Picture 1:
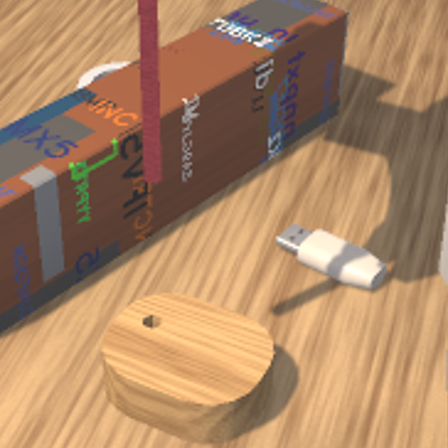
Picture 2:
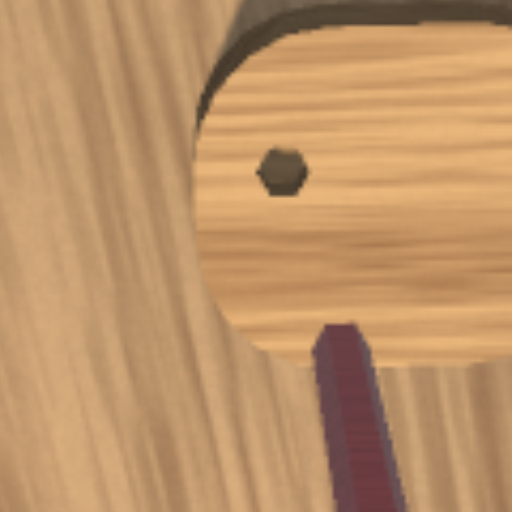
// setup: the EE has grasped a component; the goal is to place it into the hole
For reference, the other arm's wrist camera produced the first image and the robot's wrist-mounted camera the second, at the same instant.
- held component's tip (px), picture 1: (152, 178)
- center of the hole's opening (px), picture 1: (152, 321)
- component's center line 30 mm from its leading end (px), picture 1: (148, 31)
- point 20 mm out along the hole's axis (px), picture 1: (150, 247)
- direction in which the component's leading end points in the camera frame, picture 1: [0.02, 0.80, 0.60]
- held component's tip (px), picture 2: (340, 346)
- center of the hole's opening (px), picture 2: (283, 171)
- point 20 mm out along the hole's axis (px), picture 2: (294, 237)
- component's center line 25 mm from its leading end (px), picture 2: (368, 494)
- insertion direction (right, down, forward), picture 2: [-0.05, -0.48, 0.87]
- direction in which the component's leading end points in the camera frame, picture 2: [-0.04, -0.48, 0.88]
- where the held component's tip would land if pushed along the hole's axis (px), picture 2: (308, 198)
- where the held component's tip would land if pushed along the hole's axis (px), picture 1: (155, 331)
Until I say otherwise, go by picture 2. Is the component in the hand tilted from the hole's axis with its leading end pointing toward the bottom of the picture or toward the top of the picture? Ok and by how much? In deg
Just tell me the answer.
0°
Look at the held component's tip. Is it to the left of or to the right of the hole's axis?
right
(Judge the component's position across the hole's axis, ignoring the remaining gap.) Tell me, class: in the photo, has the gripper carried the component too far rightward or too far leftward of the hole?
It has carried it too far rightward.
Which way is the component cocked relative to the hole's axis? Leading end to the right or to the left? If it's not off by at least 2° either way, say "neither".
neither
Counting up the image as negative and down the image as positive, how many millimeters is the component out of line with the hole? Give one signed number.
+2.1 mm
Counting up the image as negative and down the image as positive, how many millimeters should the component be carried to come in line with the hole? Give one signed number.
-2.1 mm
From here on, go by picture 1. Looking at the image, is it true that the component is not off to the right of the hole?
No
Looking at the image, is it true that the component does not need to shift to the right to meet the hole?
Yes
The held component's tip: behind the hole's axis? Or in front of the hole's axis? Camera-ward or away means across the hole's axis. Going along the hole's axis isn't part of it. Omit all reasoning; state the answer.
in front
